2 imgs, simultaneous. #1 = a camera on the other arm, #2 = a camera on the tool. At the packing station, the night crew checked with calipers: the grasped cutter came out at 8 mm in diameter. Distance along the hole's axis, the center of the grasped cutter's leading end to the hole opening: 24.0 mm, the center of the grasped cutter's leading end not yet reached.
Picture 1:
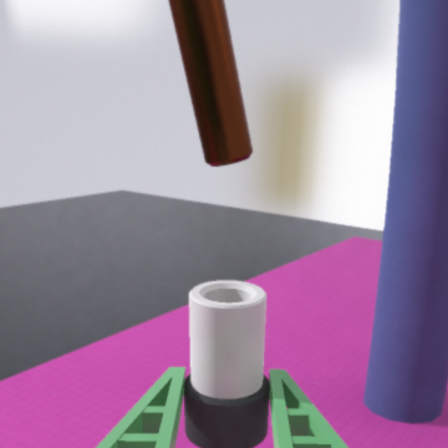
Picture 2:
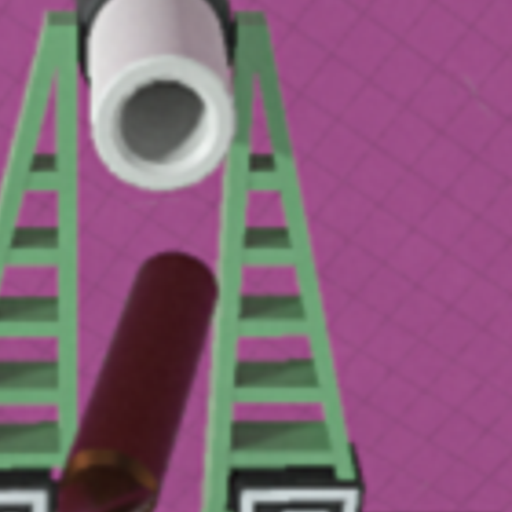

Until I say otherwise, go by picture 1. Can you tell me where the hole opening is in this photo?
(228, 292)
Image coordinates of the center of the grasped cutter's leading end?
(230, 161)
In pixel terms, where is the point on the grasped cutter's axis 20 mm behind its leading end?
(201, 22)
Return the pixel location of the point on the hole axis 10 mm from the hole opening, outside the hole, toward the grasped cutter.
(228, 239)
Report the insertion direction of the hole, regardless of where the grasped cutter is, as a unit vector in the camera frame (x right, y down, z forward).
[-0.02, 0.89, 0.45]
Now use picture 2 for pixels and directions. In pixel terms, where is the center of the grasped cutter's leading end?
(177, 285)
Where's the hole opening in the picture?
(164, 126)
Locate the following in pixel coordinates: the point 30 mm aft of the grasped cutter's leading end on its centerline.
(112, 478)
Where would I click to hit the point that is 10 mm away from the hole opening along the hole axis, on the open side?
(169, 173)
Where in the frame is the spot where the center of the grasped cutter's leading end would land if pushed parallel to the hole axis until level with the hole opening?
(164, 162)
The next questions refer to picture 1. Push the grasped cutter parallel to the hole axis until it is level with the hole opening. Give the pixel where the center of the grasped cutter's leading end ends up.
(228, 299)
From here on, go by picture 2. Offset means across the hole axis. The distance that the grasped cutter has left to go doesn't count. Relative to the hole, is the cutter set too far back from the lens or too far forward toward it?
Too far back from the lens, 3.9 mm.
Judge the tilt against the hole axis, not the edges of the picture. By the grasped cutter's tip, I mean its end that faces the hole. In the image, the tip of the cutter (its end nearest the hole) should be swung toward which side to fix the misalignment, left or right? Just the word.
left
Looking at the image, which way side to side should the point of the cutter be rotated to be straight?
Left
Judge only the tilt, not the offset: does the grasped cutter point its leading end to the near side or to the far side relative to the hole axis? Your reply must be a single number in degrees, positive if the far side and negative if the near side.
1.9
